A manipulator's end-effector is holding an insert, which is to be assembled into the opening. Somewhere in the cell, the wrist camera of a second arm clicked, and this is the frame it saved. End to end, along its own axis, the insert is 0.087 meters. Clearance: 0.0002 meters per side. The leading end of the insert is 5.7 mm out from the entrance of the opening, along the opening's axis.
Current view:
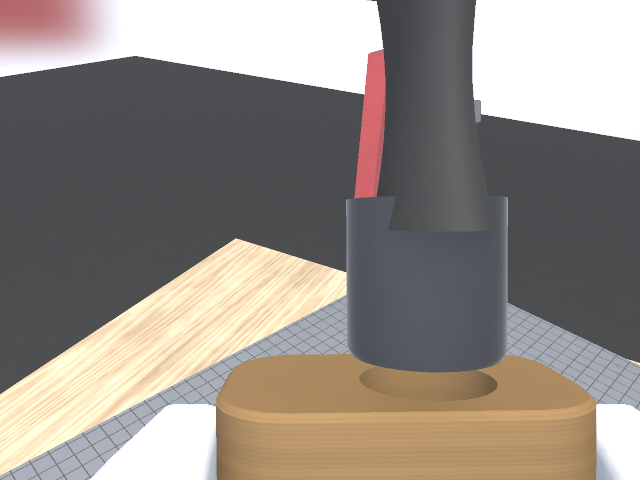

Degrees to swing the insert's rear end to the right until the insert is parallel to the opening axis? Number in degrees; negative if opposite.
0.0
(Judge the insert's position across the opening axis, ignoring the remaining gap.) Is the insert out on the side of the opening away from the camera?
No
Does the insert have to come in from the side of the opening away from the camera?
No
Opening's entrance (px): (426, 379)
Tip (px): (424, 352)
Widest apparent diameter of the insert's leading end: 152 px
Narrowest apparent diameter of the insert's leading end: 35 px
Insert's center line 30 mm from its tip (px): (424, 51)
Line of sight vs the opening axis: 74.2°
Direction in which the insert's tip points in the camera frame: [0.01, 1.00, 0.03]
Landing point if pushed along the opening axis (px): (424, 408)
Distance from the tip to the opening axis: 10.4 mm
